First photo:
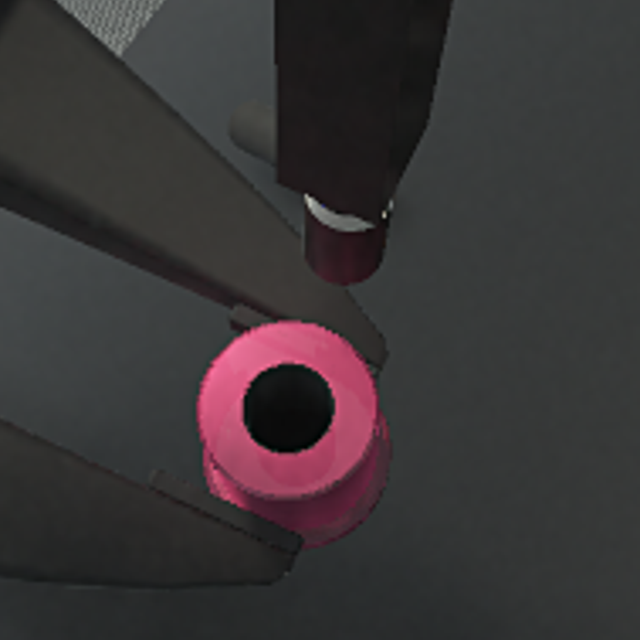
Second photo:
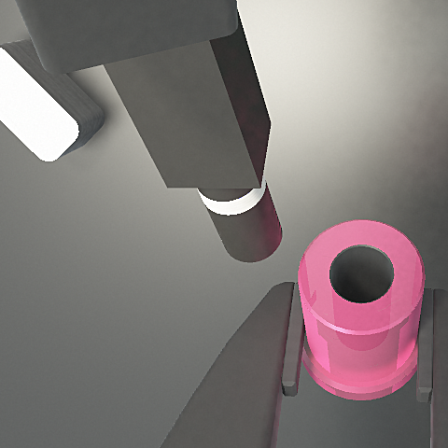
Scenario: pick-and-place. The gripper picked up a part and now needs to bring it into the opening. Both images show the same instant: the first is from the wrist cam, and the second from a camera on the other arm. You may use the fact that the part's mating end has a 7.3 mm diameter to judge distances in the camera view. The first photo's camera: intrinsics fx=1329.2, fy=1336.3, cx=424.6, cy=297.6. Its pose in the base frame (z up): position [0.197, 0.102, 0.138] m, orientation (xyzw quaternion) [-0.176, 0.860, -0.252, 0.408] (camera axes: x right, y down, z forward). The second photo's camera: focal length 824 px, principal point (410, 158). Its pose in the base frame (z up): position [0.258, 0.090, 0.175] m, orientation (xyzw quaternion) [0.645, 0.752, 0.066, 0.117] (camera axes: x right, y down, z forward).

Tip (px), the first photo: (343, 249)
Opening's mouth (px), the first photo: (288, 408)
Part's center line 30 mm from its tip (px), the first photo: (361, 72)
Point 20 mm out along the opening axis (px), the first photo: (276, 350)
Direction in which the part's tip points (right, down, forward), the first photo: [-0.10, 0.37, 0.92]
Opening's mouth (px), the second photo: (361, 273)
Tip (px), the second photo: (253, 237)
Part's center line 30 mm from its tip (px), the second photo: (192, 83)
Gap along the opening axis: 9.4 mm
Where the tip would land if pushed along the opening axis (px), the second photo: (261, 270)
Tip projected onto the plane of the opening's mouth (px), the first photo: (344, 282)
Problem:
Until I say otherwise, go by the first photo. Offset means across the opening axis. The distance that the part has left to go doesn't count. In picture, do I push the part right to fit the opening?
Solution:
No
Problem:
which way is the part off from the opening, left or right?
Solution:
right
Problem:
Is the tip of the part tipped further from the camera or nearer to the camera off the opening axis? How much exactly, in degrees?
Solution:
Nearer, 4°
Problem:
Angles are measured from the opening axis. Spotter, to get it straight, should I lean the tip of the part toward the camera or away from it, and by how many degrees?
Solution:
Away from the camera, 4°
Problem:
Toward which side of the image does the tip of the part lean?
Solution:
Left
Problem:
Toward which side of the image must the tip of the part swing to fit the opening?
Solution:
Right
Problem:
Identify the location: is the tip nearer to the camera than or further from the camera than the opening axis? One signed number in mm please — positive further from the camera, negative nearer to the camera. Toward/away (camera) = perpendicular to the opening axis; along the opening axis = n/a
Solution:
11.8
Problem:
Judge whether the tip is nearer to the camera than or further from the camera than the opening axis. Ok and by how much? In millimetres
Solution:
Further, 11.8 mm
